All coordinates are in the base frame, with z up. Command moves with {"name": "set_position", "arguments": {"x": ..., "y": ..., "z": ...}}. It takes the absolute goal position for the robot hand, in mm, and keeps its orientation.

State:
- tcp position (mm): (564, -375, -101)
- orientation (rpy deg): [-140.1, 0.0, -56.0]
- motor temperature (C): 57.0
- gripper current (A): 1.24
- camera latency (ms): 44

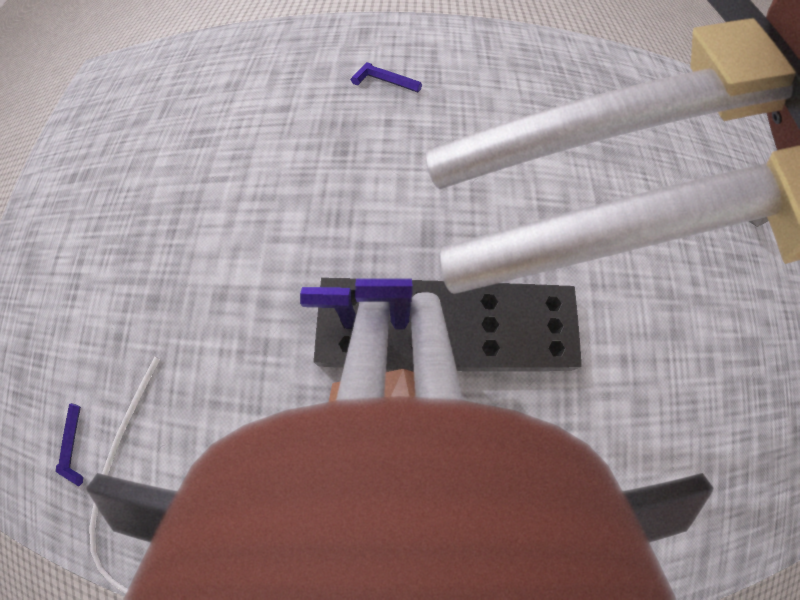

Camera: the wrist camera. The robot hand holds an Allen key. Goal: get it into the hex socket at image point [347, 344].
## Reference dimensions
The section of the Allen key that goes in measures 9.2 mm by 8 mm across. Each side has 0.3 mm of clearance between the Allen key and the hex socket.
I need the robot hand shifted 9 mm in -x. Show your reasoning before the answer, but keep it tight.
Now at (564, -375, -101)
Move by (-9, 0, 0)
x: 564 - 9 = 555
y: -375 + 0 = -375
z: -101 + 0 = -101
Answer: {"name": "set_position", "arguments": {"x": 555, "y": -375, "z": -101}}
